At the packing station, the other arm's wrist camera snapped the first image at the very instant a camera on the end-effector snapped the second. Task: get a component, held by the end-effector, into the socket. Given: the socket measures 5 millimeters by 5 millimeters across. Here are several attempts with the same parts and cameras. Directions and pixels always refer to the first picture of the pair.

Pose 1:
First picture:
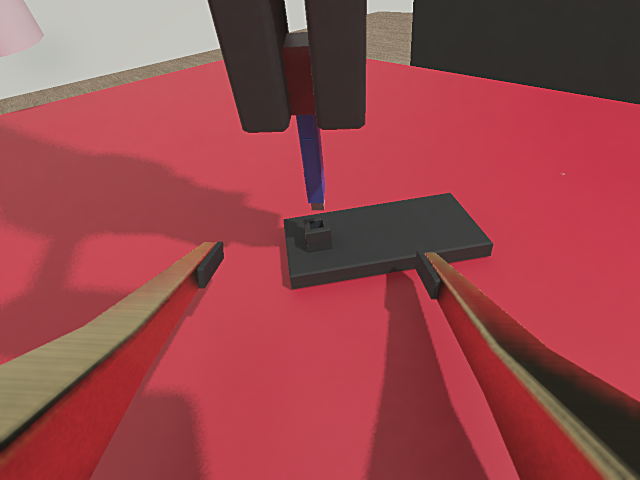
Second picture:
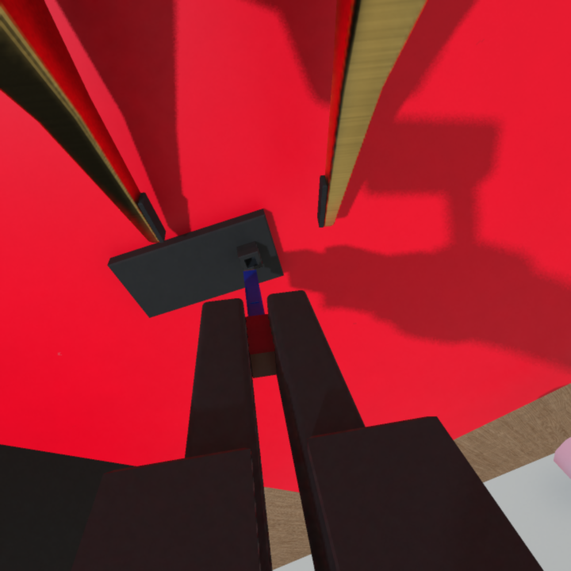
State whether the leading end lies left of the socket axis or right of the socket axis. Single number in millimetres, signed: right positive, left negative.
2

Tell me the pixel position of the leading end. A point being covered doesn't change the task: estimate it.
[318, 206]

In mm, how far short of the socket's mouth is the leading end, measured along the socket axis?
7 mm

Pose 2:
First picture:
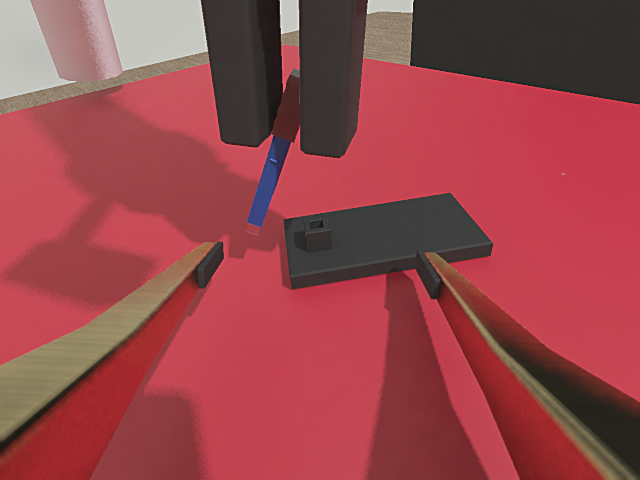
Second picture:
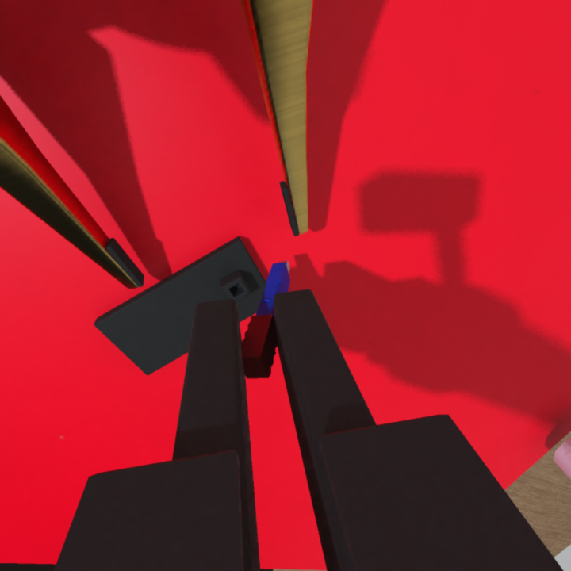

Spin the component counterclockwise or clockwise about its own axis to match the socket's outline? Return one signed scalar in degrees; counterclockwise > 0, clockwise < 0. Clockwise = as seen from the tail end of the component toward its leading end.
12

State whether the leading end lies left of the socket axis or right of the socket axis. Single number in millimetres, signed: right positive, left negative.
-23

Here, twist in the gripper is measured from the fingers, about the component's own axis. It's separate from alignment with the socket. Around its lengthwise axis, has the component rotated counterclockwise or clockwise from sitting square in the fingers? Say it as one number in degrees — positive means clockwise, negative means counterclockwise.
-12

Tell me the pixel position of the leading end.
[252, 230]

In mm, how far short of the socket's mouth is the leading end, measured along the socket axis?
2 mm

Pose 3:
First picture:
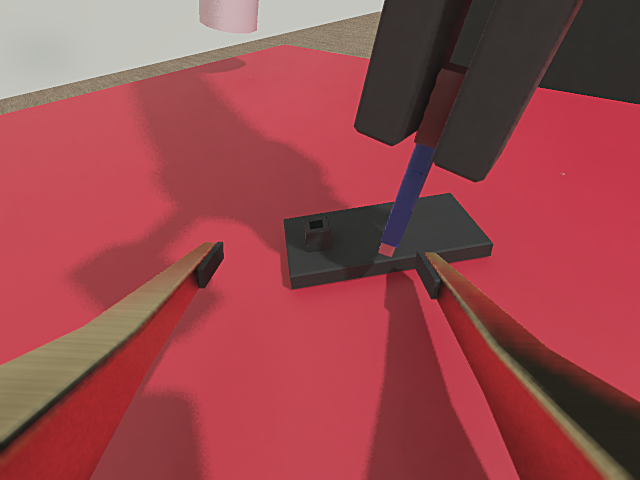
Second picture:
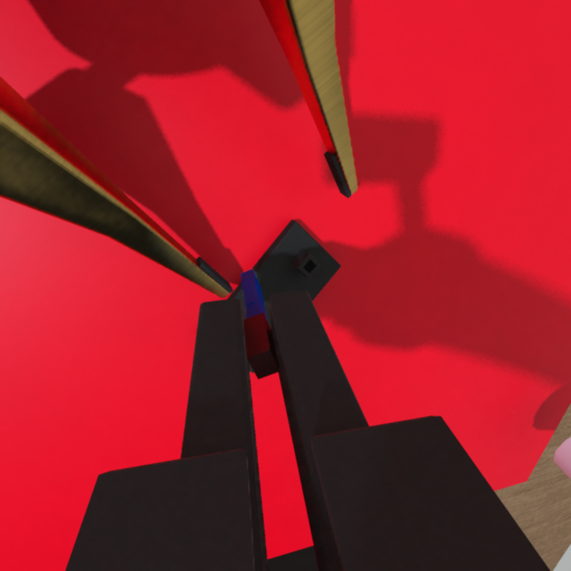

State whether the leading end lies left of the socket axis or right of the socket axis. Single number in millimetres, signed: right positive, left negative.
23

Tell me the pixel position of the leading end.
[385, 251]

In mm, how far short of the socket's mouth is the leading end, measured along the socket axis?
1 mm

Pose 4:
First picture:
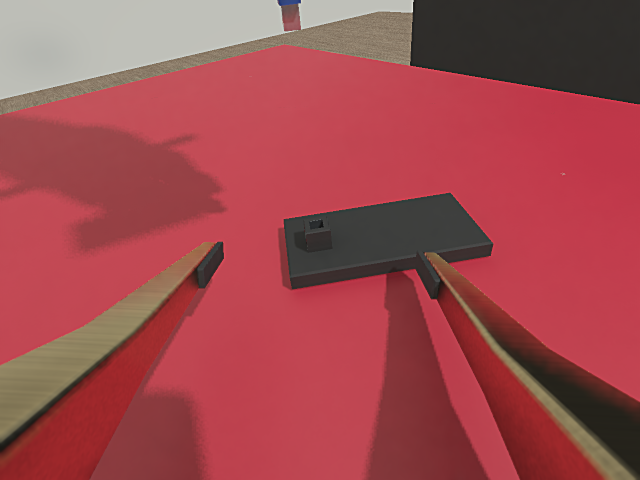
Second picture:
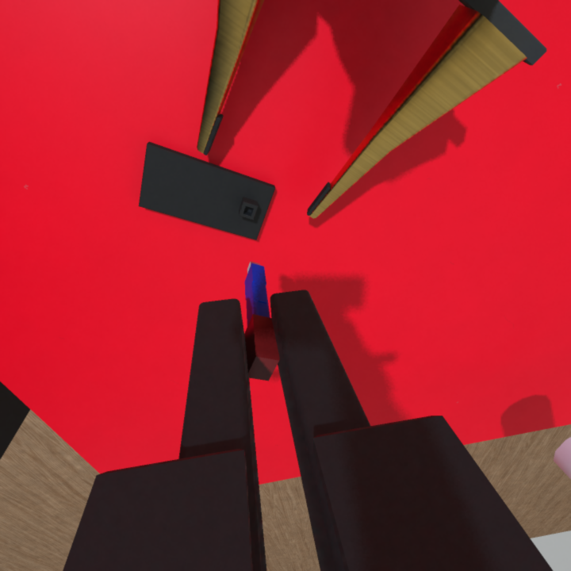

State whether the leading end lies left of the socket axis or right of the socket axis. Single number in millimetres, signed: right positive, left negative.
0

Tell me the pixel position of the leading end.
[292, 29]

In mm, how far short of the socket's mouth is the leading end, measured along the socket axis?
64 mm

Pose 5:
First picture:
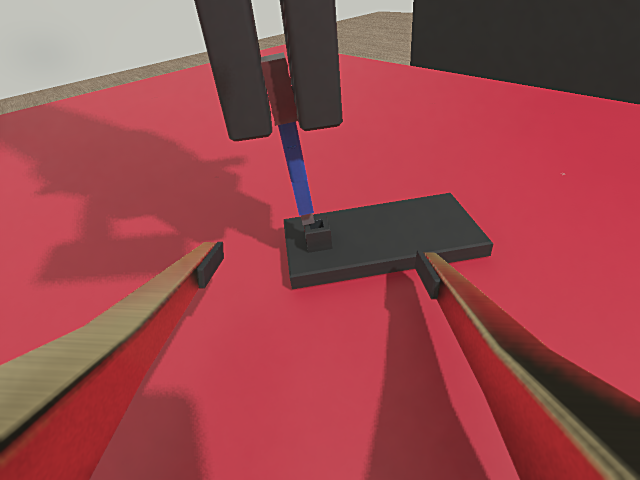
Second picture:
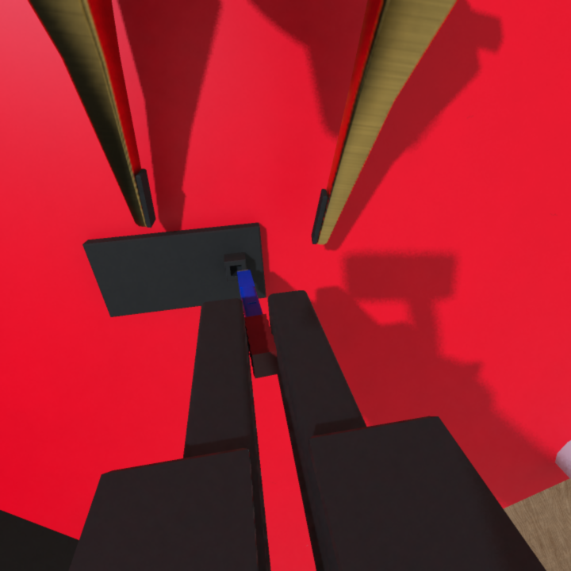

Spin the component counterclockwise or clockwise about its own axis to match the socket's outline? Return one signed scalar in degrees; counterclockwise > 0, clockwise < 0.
0

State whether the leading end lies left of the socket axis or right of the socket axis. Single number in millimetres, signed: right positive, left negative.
-3

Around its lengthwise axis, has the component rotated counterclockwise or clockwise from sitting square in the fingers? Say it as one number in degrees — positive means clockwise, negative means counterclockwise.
0

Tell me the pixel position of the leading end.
[308, 221]

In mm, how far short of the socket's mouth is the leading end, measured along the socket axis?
1 mm

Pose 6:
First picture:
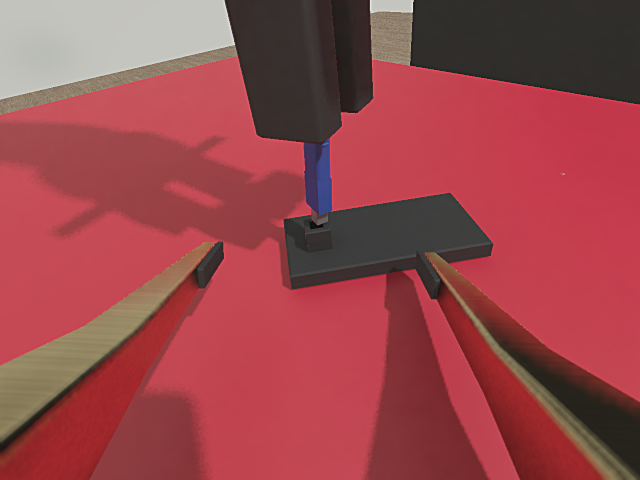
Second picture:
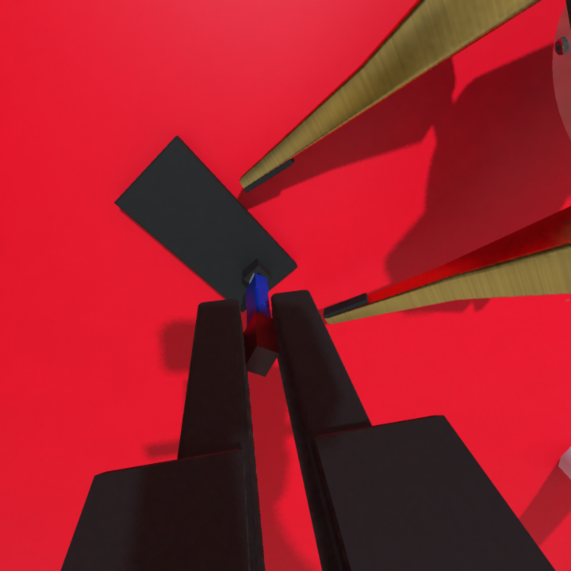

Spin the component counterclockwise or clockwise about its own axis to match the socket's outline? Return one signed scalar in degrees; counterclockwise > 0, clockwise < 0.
-22

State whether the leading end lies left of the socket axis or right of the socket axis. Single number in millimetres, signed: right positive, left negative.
1

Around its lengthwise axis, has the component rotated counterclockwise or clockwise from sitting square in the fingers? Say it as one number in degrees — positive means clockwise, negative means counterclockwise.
31

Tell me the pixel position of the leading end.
[319, 220]

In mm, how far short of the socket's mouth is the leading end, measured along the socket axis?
1 mm
